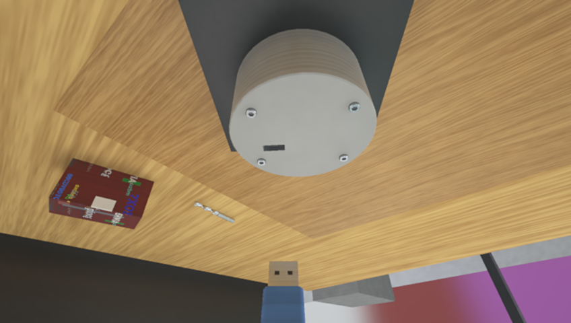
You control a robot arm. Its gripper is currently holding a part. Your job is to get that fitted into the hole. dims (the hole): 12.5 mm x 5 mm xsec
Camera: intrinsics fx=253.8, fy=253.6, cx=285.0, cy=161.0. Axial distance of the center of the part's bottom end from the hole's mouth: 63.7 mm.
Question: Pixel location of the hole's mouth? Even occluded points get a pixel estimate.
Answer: [273, 147]
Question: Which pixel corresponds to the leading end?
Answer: [283, 264]
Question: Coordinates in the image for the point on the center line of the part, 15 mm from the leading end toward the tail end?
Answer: [283, 298]
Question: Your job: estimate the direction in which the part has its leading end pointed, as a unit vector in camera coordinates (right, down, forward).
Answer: [0.00, -0.52, 0.85]
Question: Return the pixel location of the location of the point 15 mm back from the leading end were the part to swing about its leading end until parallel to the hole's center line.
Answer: [284, 304]
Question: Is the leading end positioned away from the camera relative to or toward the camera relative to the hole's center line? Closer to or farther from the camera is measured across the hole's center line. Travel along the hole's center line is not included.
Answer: Away
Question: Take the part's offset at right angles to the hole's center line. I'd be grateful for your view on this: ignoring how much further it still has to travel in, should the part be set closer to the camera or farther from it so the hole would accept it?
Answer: closer
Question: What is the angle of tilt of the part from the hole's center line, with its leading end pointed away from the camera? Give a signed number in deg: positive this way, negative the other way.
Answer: +21
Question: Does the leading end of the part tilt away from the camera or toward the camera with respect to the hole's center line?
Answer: Away
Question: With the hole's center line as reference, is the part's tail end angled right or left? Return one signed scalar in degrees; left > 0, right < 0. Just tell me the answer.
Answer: +2
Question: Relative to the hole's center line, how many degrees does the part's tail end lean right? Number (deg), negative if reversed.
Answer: -2
